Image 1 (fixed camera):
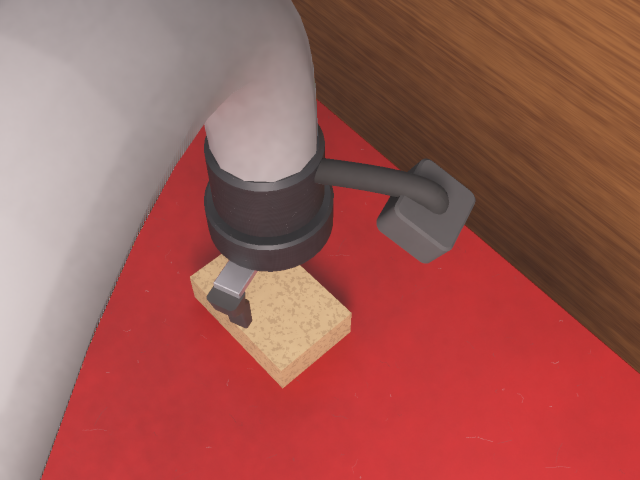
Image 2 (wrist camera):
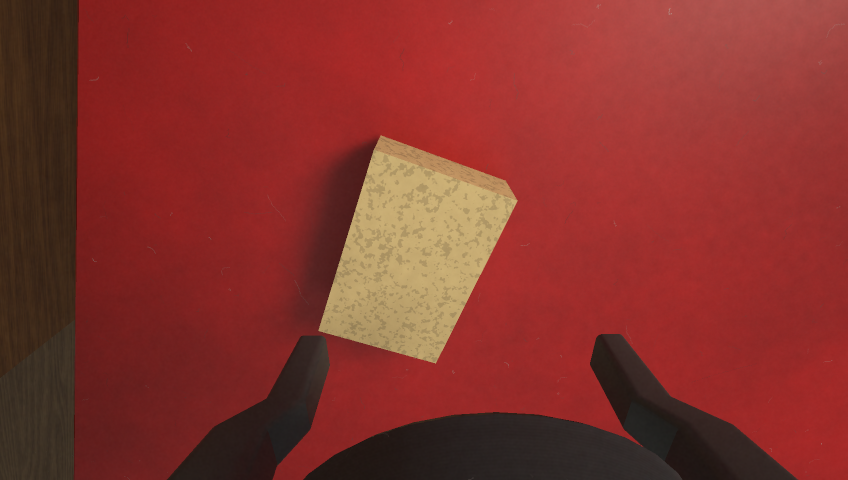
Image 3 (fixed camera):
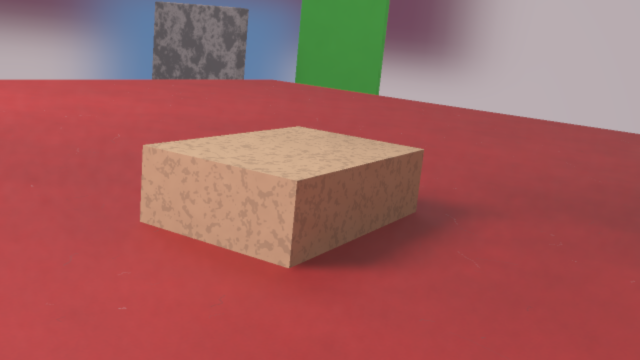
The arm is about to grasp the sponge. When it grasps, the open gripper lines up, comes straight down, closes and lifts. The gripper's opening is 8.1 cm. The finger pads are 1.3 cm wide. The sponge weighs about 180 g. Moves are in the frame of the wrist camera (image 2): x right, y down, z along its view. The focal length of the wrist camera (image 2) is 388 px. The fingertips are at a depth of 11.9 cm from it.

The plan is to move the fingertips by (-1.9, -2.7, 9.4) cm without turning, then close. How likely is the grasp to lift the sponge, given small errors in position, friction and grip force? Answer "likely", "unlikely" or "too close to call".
likely

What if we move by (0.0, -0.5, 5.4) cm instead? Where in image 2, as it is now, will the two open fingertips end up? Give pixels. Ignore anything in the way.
(357, 307) and (540, 306)

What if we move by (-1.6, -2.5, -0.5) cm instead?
(267, 273) and (544, 271)

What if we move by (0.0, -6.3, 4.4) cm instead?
(353, 172) and (547, 171)

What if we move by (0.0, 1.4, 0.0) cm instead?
(328, 397) and (592, 395)
